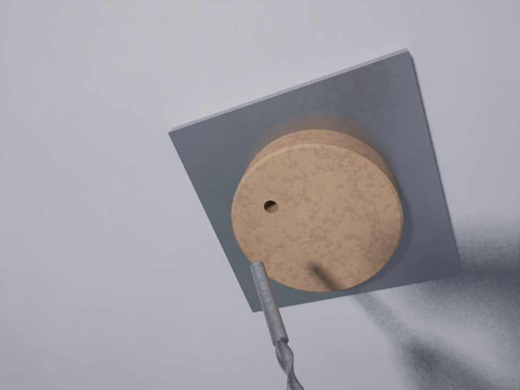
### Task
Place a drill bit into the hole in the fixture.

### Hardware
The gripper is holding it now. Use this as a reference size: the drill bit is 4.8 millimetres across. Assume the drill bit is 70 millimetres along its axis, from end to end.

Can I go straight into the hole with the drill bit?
Not yet. Swing the drill bit's back end 25 degrees left and 5 degrees closer to the camera, pivoting on its leading end. Shift the drill bit 1.6 mm left and 1.4 mm farther from the camera. Then push it straight in.

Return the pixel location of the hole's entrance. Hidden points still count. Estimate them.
(271, 206)

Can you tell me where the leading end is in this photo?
(256, 264)

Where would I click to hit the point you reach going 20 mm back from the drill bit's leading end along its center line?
(271, 311)

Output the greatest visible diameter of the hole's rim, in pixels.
15

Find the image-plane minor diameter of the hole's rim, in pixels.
13

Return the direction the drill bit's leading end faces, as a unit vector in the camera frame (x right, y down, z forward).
[-0.23, -0.59, 0.77]

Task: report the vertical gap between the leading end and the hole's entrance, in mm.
43.7

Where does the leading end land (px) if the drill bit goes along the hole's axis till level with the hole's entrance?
(275, 205)

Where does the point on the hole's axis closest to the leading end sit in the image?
(251, 266)
